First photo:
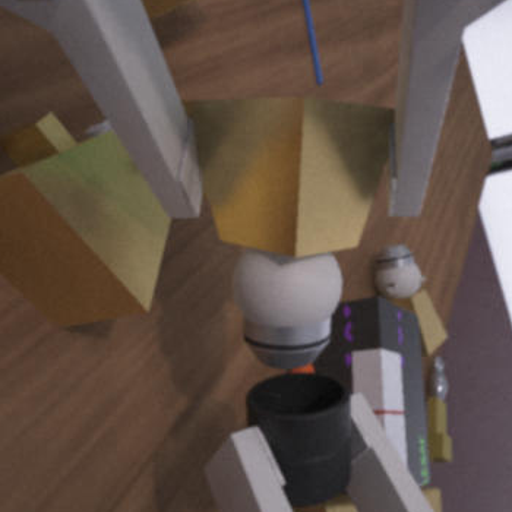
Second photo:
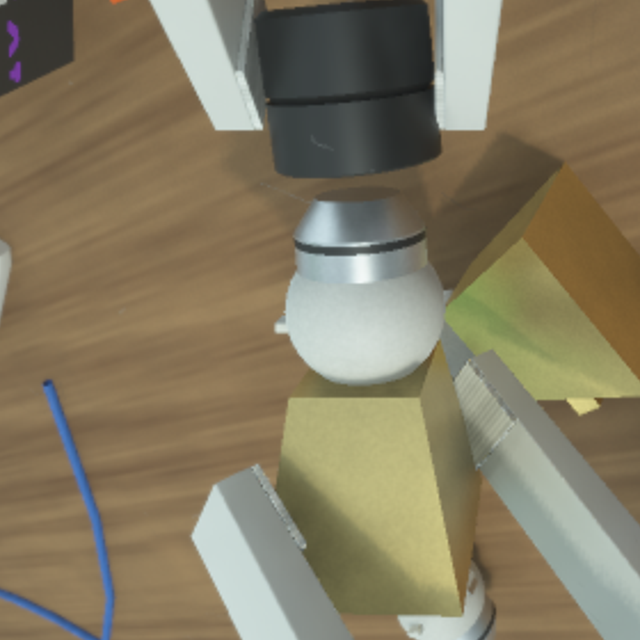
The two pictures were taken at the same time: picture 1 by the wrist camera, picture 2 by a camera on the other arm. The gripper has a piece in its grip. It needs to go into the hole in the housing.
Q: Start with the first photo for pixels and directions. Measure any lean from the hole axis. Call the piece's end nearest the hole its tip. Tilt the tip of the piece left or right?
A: Right
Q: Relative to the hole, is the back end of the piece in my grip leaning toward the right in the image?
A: Yes
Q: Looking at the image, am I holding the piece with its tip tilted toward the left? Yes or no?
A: Yes
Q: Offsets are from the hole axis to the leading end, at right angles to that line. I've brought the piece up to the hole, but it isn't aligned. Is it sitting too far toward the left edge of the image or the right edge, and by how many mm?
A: The left edge, 2.8 mm
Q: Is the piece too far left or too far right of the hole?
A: left
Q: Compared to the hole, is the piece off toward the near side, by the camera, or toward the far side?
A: Toward the far side, 6.7 mm.
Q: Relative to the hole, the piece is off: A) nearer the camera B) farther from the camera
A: B
